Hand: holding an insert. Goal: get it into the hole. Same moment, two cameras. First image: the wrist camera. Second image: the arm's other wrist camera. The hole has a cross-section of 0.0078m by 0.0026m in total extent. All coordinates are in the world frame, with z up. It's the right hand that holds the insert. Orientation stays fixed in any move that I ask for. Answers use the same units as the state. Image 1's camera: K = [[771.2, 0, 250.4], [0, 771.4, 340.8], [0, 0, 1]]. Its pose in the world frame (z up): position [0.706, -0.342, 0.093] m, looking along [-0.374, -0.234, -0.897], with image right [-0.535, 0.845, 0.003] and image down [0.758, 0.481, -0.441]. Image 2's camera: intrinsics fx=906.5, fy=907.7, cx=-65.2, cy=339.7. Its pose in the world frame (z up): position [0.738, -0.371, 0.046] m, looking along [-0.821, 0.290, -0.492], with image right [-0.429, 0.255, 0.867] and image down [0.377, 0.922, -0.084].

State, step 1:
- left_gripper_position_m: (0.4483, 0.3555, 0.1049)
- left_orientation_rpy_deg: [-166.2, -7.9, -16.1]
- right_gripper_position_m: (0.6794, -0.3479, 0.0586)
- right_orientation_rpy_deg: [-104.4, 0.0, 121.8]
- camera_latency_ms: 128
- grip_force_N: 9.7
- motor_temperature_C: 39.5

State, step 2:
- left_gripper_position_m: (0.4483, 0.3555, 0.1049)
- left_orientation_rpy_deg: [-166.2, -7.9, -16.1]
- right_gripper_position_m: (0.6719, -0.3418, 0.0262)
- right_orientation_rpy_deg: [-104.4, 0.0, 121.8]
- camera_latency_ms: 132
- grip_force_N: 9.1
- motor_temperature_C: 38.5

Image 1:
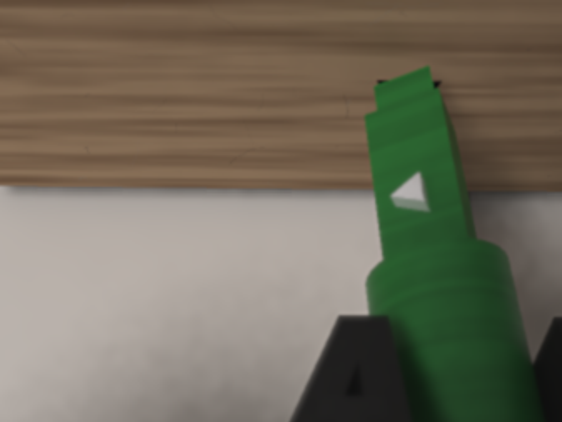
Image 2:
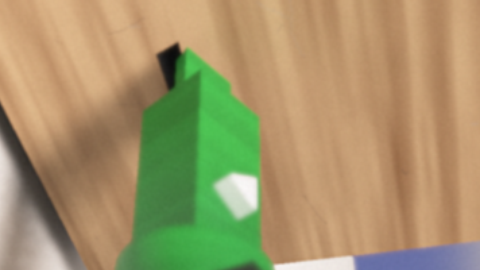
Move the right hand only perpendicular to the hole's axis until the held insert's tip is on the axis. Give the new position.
(0.6712, -0.3407, 0.0230)
